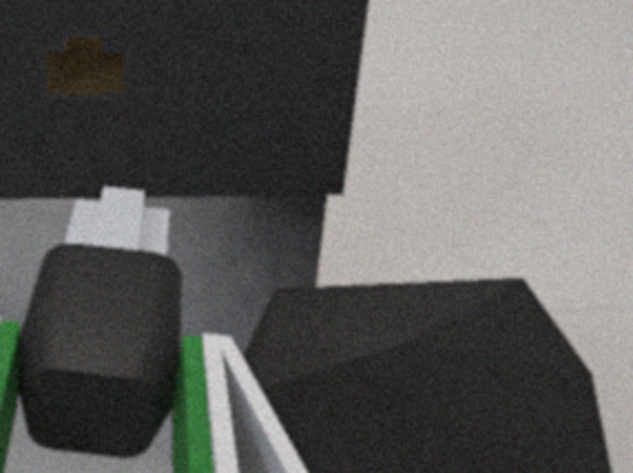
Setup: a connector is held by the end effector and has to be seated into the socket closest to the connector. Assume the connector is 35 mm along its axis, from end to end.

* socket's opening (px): [85, 72]
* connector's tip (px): [120, 226]
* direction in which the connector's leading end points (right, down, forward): [0.07, -0.47, 0.88]
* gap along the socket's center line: 34.9 mm
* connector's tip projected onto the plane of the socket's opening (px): [123, 107]
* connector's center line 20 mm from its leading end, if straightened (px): [118, 329]

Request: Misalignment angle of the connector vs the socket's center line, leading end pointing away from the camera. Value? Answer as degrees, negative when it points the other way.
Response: 3

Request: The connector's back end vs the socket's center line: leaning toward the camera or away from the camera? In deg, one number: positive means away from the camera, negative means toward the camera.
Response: -3

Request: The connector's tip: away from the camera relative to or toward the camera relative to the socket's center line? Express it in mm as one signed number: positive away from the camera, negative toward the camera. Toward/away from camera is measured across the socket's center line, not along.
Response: 5.6

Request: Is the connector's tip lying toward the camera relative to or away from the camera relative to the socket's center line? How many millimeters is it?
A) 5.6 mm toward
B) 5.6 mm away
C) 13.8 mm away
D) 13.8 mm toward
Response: B

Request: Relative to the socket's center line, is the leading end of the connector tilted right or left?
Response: right

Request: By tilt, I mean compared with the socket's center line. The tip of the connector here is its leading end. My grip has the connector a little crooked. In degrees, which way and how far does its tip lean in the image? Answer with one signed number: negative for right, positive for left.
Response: -4°

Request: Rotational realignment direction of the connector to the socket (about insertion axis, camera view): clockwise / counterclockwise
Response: counterclockwise
